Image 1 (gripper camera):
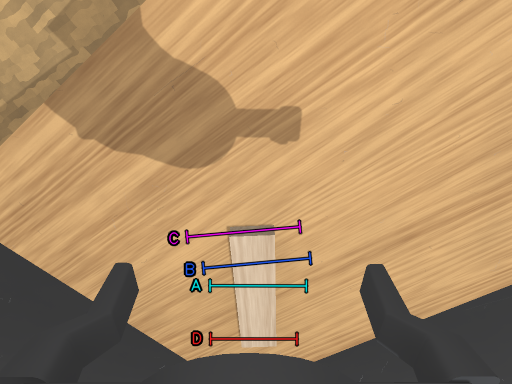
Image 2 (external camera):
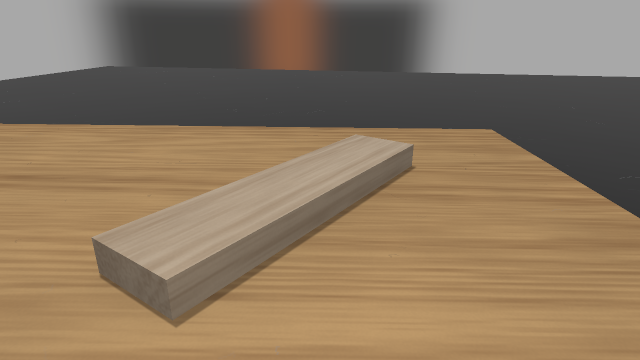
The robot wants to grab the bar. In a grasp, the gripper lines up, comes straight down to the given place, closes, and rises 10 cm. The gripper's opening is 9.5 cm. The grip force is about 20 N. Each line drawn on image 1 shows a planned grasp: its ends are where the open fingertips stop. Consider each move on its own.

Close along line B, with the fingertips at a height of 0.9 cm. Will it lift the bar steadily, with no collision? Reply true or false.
true

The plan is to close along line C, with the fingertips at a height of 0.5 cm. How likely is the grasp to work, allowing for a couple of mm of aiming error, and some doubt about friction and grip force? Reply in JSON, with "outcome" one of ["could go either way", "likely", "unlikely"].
{"outcome": "likely"}
